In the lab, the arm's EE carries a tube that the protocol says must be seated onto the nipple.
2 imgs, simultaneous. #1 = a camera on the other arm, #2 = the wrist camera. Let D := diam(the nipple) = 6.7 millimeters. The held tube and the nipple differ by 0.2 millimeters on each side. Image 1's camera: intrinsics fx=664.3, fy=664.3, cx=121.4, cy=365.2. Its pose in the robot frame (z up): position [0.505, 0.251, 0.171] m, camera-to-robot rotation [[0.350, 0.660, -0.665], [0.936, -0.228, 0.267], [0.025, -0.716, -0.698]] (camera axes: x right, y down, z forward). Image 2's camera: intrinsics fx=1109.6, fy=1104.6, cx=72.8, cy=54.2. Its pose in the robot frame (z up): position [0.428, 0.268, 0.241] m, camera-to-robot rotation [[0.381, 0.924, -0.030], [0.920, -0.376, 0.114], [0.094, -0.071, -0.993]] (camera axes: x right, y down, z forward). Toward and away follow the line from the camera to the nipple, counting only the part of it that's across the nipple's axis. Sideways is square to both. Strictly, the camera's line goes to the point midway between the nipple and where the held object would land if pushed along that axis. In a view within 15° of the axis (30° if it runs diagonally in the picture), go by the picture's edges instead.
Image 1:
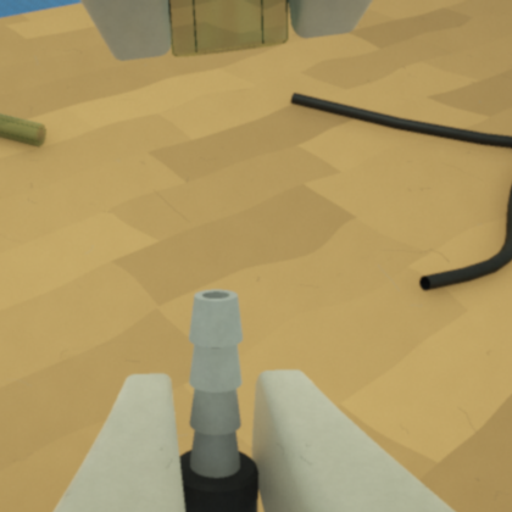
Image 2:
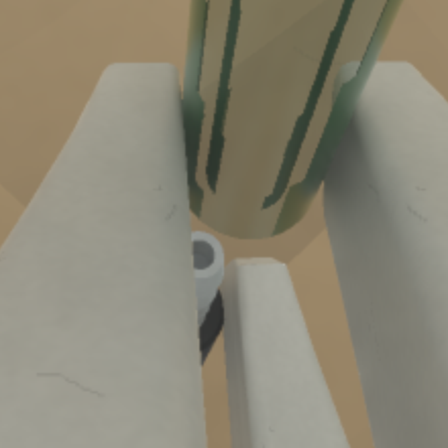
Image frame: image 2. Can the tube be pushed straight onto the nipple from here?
Not yet. Swing the tube's tail end 3° to the right and 3° further from the camera, pivoting on its leading end. Move the tube 1.4 mm to the left. Then guide it straight on.
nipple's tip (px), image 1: (215, 295)
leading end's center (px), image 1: (229, 50)
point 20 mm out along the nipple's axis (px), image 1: (216, 120)
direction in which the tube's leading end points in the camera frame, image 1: [0.11, 0.92, 0.38]
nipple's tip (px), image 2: (199, 254)
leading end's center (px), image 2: (247, 172)
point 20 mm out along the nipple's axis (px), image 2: (222, 191)
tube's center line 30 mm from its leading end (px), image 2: (288, 11)
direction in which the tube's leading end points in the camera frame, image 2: [0.06, 0.43, 0.90]
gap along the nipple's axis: 26.9 mm
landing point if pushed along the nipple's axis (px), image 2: (211, 261)
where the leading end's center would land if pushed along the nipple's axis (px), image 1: (226, 296)
